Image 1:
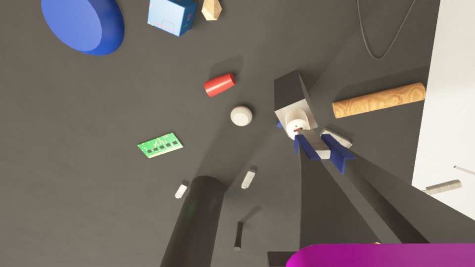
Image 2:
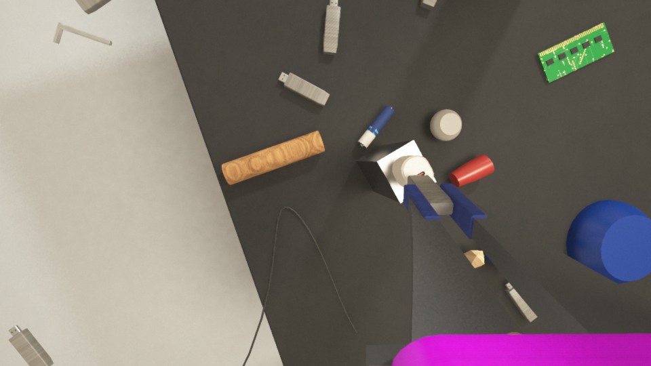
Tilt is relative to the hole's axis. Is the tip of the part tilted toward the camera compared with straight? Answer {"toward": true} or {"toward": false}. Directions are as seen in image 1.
{"toward": false}

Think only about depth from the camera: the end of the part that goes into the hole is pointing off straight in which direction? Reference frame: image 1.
Away from the camera

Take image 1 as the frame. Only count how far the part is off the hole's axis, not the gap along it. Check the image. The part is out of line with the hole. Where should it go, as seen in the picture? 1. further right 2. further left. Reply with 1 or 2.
2

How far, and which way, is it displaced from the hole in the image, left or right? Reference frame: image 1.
3.8 mm right

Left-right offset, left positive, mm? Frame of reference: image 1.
-3.8 mm

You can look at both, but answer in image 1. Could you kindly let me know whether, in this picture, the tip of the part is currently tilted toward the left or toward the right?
The tip is tilted toward the left.

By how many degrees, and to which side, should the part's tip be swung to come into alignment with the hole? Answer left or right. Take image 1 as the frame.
10 degrees, right

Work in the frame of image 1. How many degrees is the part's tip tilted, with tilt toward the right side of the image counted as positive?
-10°

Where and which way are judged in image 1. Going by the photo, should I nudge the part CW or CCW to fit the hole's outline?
Nudge it 28° CCW.

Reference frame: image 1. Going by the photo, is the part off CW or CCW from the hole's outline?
It's off 28° CW.

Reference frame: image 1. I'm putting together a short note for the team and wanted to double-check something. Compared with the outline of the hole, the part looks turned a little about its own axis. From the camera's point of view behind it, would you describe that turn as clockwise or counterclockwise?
Clockwise
